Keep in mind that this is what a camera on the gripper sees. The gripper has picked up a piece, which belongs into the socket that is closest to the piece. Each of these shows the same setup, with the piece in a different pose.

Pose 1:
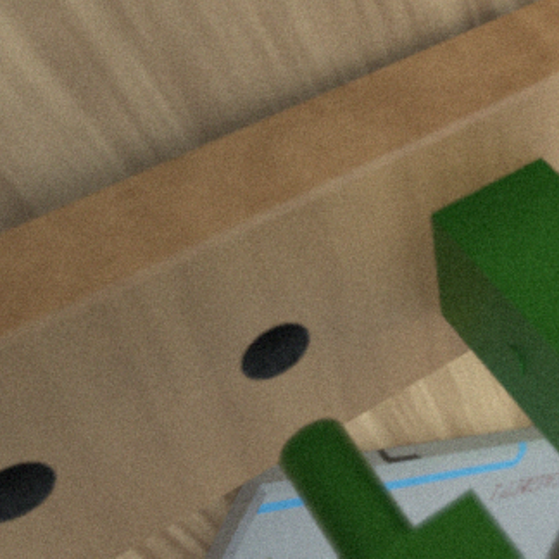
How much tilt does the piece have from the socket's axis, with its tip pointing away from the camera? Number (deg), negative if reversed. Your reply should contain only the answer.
-1

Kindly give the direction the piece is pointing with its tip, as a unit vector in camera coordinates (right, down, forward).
[-0.60, -0.55, 0.58]

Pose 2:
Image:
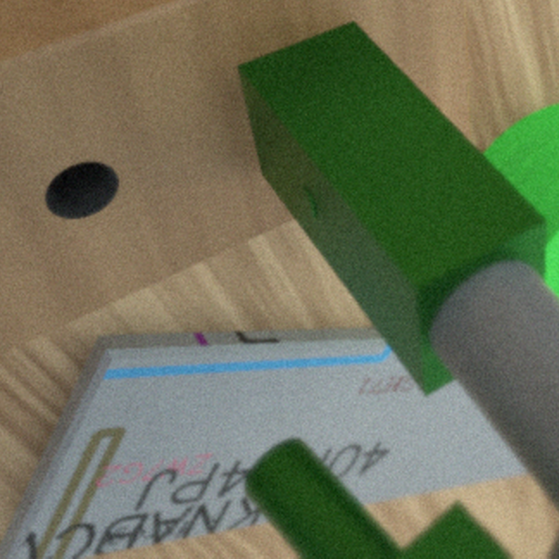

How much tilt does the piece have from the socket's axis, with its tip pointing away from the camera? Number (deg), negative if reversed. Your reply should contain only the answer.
-5

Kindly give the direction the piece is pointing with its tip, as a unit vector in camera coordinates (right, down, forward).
[-0.71, -0.54, 0.46]

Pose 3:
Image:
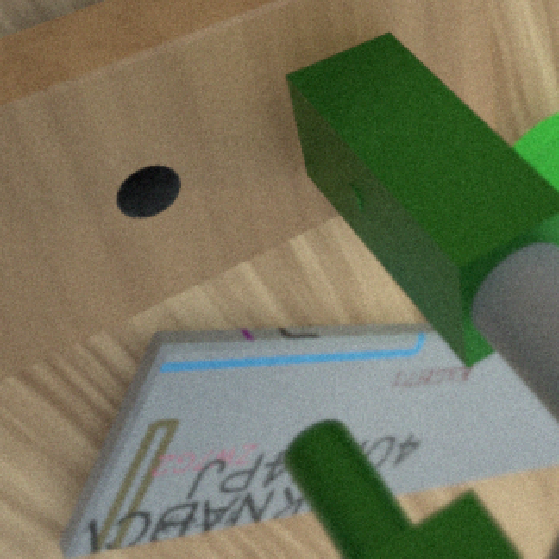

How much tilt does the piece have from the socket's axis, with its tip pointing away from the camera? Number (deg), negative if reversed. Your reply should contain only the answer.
0

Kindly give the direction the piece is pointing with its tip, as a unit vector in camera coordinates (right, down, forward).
[-0.59, -0.54, 0.60]
